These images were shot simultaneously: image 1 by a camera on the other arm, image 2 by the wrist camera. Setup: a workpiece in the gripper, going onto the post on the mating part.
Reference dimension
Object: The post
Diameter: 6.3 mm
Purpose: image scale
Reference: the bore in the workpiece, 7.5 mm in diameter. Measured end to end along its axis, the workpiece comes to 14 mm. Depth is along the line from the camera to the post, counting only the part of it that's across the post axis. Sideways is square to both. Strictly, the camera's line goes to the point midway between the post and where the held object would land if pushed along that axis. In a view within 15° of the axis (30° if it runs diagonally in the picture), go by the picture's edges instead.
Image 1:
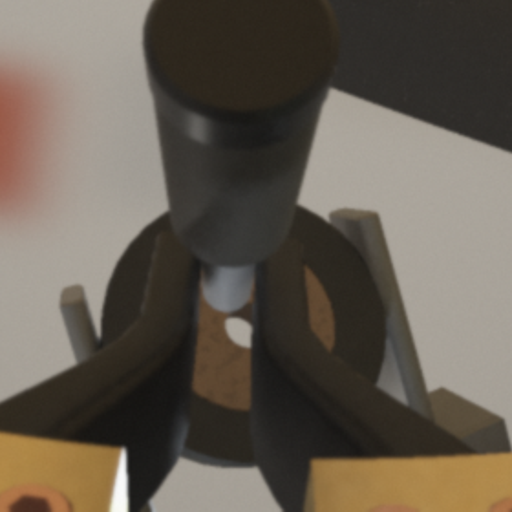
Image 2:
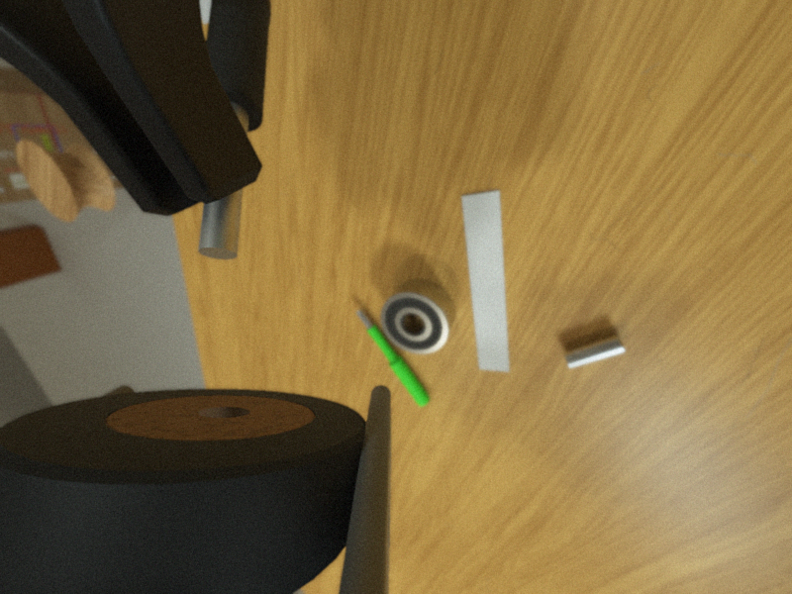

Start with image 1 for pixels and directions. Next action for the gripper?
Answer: Tilt the workpiece's rear end 8.4° right, pivoting on its leading end. Shift the workpiece 3.8 mm left and 0.8 mm down in the image. Then slide it straight on.
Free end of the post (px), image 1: [227, 288]
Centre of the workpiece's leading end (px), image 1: [248, 324]
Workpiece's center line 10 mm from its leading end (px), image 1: [238, 335]
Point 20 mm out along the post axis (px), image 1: [225, 319]
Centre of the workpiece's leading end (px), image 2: [224, 412]
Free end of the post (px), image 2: [218, 253]
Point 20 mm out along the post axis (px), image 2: [207, 364]
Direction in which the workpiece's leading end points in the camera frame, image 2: [0.10, -0.98, 0.16]
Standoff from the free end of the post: 27.7 mm
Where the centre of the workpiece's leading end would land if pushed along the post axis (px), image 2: [238, 252]
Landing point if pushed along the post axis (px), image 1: [256, 283]
